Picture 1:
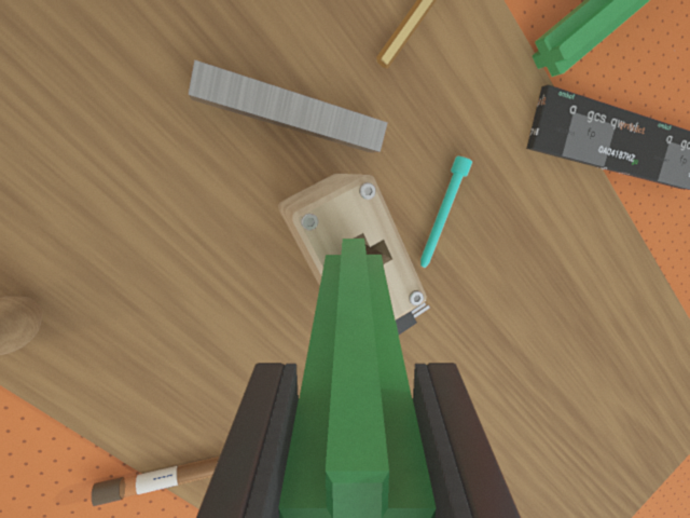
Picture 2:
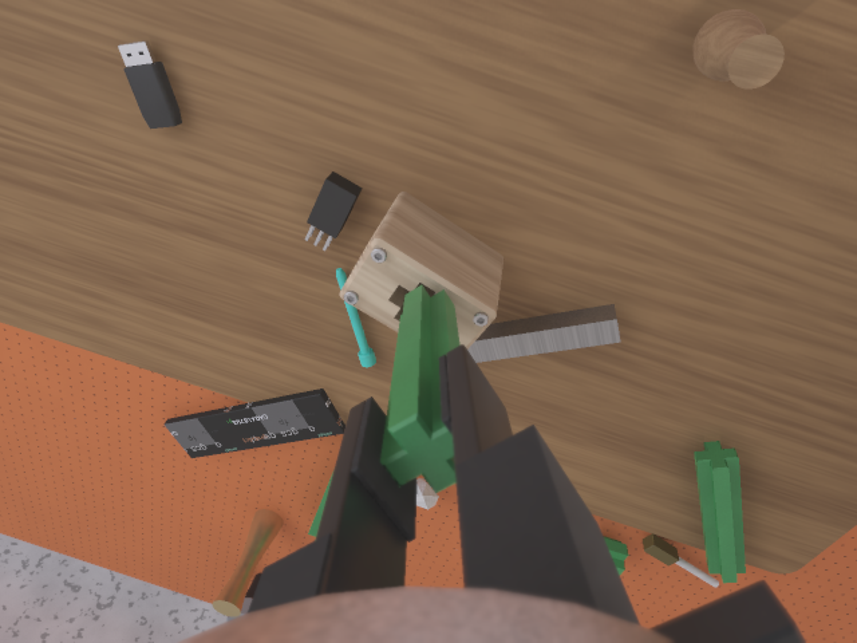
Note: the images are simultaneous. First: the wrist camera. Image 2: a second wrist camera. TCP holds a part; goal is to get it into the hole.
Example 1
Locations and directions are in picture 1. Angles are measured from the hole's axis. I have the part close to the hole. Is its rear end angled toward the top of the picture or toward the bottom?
Bottom

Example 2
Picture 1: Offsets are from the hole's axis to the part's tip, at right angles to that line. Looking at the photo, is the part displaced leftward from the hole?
Yes

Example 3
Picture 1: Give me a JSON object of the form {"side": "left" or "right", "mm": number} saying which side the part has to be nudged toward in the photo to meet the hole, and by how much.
{"side": "right", "mm": 6.5}

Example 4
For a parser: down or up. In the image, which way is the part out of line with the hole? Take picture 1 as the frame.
up

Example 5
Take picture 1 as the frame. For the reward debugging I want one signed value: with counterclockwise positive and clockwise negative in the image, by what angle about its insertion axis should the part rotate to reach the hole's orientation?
25°

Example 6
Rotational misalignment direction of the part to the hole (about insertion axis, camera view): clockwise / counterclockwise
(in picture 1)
clockwise

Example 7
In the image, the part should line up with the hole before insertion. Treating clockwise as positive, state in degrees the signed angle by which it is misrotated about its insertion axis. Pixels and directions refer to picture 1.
+25°

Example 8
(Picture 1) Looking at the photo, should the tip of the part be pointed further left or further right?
It should be pointed further left.

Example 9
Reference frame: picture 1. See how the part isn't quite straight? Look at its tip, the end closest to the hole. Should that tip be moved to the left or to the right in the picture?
Left

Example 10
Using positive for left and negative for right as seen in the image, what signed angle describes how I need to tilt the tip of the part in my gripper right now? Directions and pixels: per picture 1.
16°
